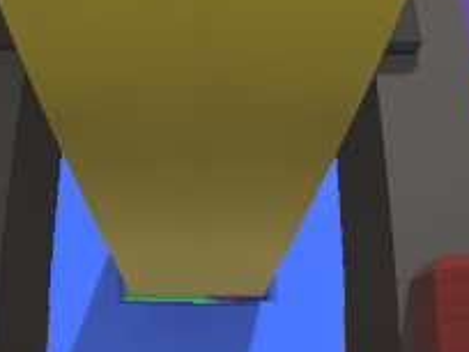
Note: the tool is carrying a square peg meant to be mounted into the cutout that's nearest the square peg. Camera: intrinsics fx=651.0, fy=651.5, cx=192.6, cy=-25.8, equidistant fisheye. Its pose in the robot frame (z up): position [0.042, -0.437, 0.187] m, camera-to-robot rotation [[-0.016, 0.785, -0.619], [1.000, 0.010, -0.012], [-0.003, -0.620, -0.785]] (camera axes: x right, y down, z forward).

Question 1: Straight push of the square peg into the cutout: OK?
Yes. It's lined up and straight, so slide it straight in.
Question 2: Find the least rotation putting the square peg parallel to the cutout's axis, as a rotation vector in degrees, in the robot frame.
[0, 0, 0]
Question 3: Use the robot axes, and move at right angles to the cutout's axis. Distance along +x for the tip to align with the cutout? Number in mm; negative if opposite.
-1.0
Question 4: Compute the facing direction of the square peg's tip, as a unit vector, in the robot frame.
[0.00, 0.00, -1.00]
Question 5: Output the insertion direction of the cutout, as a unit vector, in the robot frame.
[0.00, 0.00, -1.00]
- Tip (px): (198, 234)
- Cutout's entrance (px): (197, 231)
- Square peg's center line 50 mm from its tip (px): (199, 140)
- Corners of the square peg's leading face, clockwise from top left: (137, 174), (260, 176), (263, 295), (130, 294)
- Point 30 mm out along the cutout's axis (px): (198, 185)
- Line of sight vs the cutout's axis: 16°
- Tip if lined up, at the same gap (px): (198, 229)
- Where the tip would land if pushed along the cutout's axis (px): (198, 236)
